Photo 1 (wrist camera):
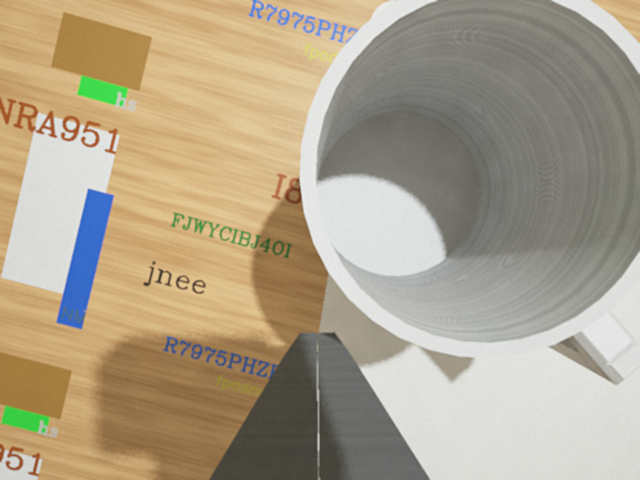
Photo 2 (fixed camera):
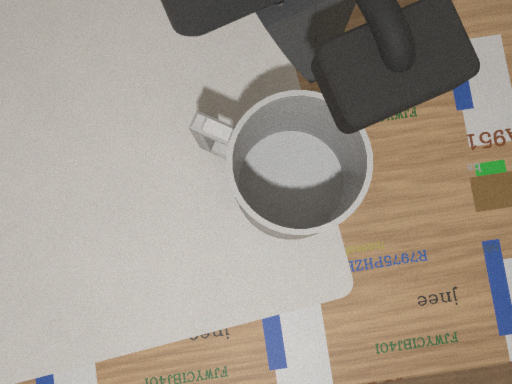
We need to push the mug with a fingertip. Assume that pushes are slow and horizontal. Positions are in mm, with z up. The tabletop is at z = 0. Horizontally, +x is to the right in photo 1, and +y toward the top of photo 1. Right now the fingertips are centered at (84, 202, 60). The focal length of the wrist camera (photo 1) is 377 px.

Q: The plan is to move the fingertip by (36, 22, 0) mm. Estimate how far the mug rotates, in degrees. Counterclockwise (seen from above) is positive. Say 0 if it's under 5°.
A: 15

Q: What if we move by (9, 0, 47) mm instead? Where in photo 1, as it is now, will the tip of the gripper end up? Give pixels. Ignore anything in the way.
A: (359, 412)

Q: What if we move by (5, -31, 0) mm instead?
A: (331, 429)

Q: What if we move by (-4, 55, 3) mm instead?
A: (304, 182)

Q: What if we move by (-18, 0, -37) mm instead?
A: (276, 314)
